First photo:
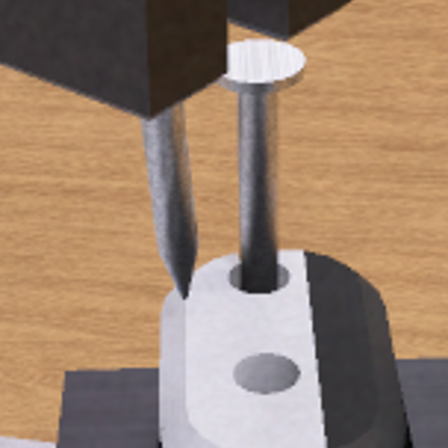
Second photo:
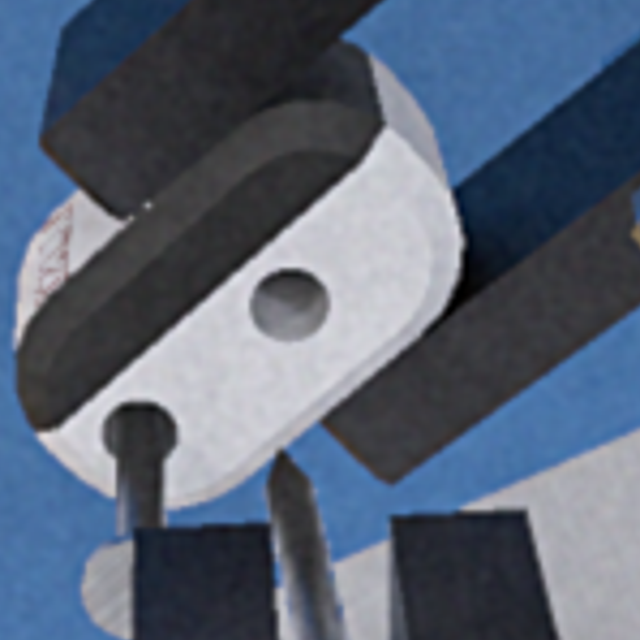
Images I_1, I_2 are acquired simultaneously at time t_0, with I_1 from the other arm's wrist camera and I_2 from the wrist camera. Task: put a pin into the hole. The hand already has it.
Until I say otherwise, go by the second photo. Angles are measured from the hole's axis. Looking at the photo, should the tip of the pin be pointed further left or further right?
It should be pointed further right.

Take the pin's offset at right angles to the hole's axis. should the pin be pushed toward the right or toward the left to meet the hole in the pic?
toward the right

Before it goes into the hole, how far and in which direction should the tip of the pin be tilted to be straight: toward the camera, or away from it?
2.1° away from the camera

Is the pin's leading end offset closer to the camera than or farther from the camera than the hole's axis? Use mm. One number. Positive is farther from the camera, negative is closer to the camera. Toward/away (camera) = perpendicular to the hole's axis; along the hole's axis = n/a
+9.7

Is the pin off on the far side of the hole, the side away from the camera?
Yes
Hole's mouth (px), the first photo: (266, 373)
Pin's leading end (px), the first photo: (184, 298)
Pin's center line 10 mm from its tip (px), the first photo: (172, 198)
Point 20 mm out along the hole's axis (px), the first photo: (265, 158)
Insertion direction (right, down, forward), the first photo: [0.04, 0.73, 0.68]
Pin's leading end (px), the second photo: (280, 450)
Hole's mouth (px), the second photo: (289, 305)
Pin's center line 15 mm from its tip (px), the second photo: (306, 568)
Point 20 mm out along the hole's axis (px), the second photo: (308, 447)
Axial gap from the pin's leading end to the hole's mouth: 3.0 mm
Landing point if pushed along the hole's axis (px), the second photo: (277, 430)
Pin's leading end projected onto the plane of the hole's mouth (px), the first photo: (185, 326)

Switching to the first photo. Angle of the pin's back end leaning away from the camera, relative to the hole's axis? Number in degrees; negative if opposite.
-1.5
